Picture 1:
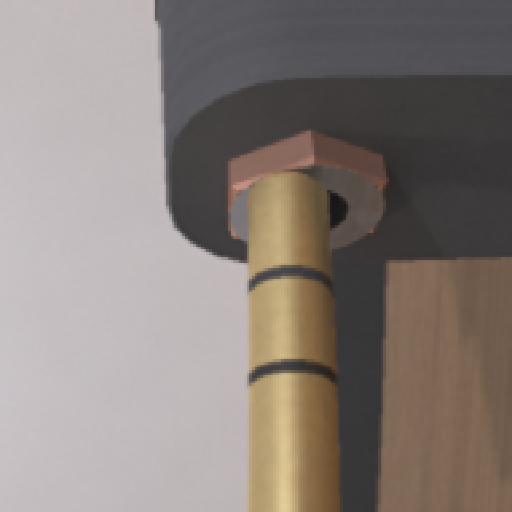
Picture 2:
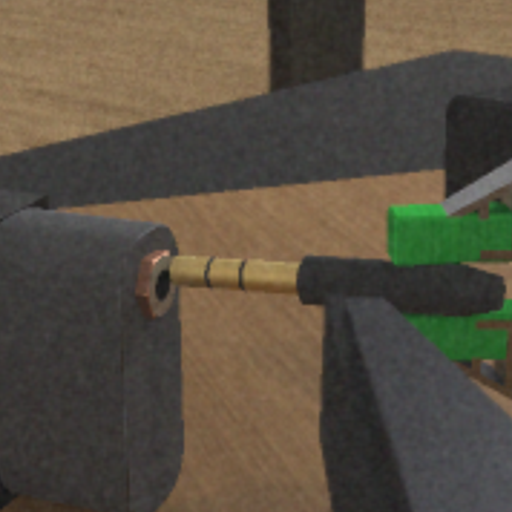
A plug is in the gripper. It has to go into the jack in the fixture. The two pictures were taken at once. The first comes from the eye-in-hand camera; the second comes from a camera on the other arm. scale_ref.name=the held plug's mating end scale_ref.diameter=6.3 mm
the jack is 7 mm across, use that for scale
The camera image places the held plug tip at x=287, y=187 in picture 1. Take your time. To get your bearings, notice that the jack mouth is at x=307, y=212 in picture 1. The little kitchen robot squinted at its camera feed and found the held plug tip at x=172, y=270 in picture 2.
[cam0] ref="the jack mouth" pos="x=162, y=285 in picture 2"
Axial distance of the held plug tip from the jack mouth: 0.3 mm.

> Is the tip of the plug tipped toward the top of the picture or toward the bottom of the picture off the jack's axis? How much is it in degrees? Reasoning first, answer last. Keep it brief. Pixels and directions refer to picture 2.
Tip at x=172, y=270
50 mm back along its center line: x=402, y=286
If it were straight, that would be at x=404, y=300
The difference has a component of 13.9 px toward the top of the picture
At about 5.17 px/mm, that's 13.9 / 5.17 = 2.7 mm
Its rear end leans asin(2.7 / 50) = 3° that way, so its tip points toward the bottom of the picture
Answer: Down, 3°
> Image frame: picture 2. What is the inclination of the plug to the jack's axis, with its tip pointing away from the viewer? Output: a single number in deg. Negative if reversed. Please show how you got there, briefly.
If it were straight, the plug would be seen about 65° from end-on
It's seen about 63° from end-on
Its rear end leans 65 - 63 = 2° toward the viewer, so its tip points away from the viewer
Answer: 2
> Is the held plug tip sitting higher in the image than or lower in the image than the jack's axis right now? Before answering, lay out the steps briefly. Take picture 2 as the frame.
Tip at x=172, y=270, jack at x=162, y=285
Gap along the axis ≈ 0.3 mm
Pushed straight in, it lands at x=171, y=270
Its miss has a component of 15.9 px toward the top of the picture
Scale that way ≈ 4.81 px/mm
Offset = 15.9 / 4.81 = 3.3 mm
Answer: Higher
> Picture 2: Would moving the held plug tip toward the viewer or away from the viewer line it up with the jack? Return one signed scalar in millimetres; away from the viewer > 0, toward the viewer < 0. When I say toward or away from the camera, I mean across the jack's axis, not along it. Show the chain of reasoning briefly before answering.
Picture 2: tip at x=172, y=270, jack at x=162, y=285
Picture 1: tip at x=287, y=187, jack at x=307, y=212
Let g be the gap along the axis, d the offset away from picture 2's camera, and s the offset downward in picture 2
s ≈ -3.3 mm
In picture 2 it looks 1.6 mm out along the axis: 0.9 g + 0.43 d = 1.6
In picture 1 it looks -2.2 mm out along the axis: 0.83 g - 0.48 d + 0.27 s = -2.2
Solving: g = 0.3 mm, d = 3.2 mm
Answer: -3.2
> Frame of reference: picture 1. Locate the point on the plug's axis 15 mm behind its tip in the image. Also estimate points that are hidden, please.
x=291, y=359
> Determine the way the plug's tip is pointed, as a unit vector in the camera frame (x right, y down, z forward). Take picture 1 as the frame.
[0.04, -0.89, 0.45]
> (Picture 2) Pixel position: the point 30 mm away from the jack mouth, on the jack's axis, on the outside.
x=298, y=303
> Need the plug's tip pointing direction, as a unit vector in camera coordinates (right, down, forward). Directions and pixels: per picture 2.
[-0.90, -0.07, 0.44]
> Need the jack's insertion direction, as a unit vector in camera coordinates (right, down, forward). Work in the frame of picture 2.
[-0.91, -0.12, 0.41]
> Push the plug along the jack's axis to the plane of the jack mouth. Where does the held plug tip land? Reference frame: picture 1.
x=286, y=184
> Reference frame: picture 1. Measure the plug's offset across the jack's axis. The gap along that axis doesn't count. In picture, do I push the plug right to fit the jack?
Yes
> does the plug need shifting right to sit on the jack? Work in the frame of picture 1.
yes
